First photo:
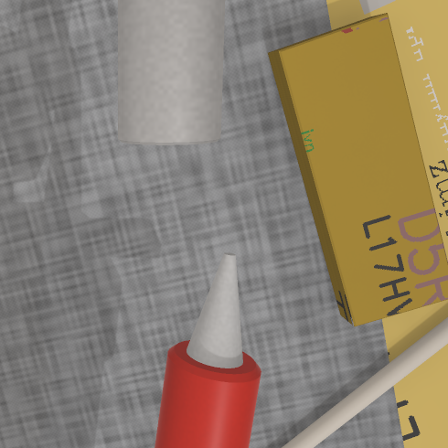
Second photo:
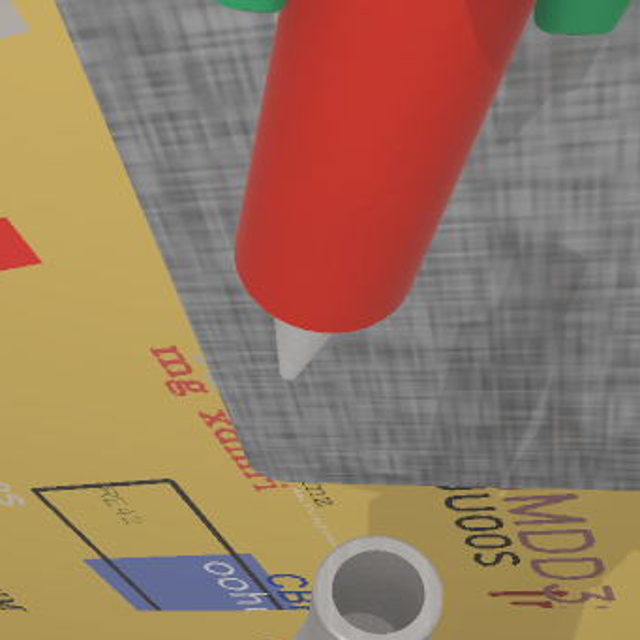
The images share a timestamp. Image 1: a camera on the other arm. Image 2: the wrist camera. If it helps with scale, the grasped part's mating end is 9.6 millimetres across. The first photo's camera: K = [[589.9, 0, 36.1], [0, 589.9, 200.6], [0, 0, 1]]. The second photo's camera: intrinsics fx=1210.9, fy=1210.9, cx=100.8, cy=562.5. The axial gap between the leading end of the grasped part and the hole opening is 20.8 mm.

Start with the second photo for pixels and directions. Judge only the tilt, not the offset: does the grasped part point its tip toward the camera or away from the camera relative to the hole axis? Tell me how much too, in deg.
Away, 2°

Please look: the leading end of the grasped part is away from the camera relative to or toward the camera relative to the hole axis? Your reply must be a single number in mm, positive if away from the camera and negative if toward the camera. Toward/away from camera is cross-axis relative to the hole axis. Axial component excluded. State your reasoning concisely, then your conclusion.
The second photo: tip at (289, 371), hole at (378, 591)
The first photo: tip at (229, 254), hole at (168, 140)
Let g be the gap along the axis, d the offset away from the second photo's camera, and s the offset to the right in the second photo
s ≈ -13.1 mm
In the second photo it looks 19.3 mm out along the axis: 0.41 g + 0.9 d + 0.1 s = 19.3
In the first photo it looks 19.3 mm out along the axis: 1.0 g - 0.09 d + 0.02 s = 19.3
Solving: g = 20.8 mm, d = 13.4 mm
So: 13.4

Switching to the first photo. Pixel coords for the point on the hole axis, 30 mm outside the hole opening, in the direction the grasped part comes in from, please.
(165, 337)

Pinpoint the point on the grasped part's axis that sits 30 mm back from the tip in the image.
(205, 416)

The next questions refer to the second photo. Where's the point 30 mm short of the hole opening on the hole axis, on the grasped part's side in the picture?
(416, 457)

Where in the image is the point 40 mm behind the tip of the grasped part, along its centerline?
(378, 81)

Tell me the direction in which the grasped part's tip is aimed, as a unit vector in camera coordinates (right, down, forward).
[-0.02, 0.37, 0.93]

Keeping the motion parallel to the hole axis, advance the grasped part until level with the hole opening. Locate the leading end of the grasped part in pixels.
(280, 470)

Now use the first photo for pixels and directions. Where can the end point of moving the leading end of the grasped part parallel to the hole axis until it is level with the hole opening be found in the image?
(234, 131)

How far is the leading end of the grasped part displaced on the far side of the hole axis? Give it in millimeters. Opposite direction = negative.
16.0

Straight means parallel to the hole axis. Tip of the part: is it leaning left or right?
Right.
